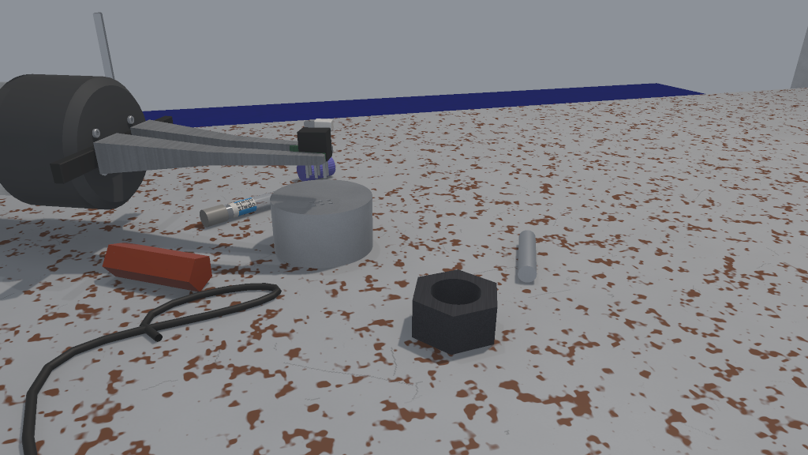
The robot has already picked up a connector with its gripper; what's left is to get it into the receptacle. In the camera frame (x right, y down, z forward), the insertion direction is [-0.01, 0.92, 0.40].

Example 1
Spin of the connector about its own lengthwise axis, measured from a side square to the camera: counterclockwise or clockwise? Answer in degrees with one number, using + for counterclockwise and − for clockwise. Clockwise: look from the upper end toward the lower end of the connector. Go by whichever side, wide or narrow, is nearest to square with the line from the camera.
-17
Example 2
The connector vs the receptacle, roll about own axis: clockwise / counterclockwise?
Clockwise
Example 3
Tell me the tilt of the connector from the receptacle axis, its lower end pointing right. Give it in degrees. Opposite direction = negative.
2
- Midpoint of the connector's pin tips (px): [317, 176]
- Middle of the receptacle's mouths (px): [321, 202]
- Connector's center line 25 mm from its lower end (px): [314, 134]
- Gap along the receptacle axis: 15.6 mm
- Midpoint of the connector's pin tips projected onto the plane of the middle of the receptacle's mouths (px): [319, 201]
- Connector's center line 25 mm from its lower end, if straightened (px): [315, 134]
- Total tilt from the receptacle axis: 2°
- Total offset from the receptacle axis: 2.1 mm
